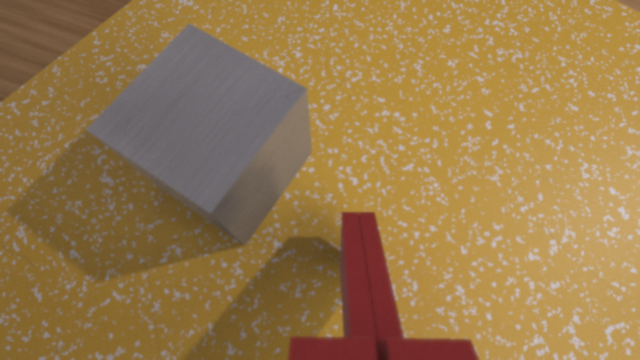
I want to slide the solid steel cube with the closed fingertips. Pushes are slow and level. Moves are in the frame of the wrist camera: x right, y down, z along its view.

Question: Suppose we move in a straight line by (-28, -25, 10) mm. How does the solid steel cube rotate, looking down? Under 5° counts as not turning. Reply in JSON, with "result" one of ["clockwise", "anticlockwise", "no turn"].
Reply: {"result": "anticlockwise"}

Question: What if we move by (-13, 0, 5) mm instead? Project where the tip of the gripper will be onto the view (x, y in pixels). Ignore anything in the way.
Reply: (315, 236)

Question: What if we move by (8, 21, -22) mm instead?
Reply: (396, 336)

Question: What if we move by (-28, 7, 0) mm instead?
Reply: (268, 259)

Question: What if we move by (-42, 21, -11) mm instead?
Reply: (211, 317)

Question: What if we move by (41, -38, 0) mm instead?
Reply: (485, 119)
